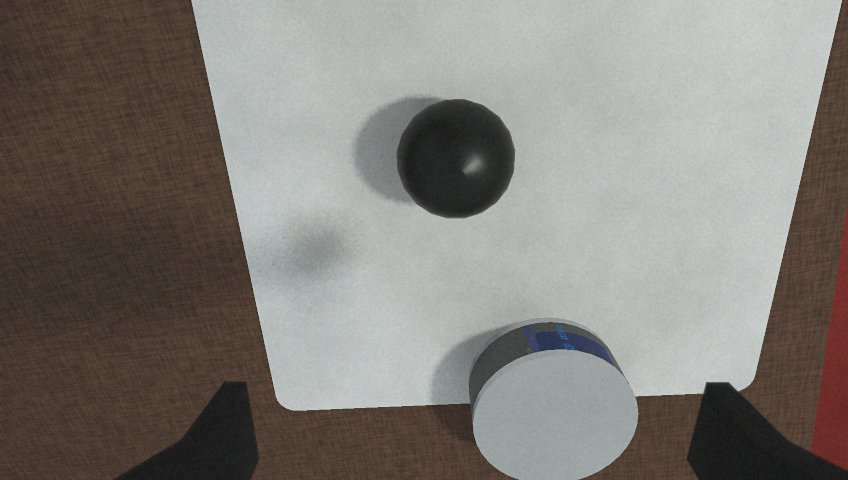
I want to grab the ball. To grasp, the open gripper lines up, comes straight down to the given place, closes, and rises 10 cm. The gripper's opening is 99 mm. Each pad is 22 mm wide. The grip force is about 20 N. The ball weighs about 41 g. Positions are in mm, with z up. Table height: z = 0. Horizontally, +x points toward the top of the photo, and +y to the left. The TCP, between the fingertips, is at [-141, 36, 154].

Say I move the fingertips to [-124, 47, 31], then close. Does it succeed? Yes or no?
Yes

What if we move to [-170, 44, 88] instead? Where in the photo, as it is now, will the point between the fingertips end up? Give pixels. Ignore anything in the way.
[431, 353]

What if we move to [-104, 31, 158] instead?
[509, 284]

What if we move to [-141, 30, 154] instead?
[498, 422]

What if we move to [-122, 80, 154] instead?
[267, 352]

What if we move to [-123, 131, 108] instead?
[138, 259]

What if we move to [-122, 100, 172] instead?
[123, 409]

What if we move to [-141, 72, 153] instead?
[314, 416]

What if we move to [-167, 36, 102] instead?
[458, 372]
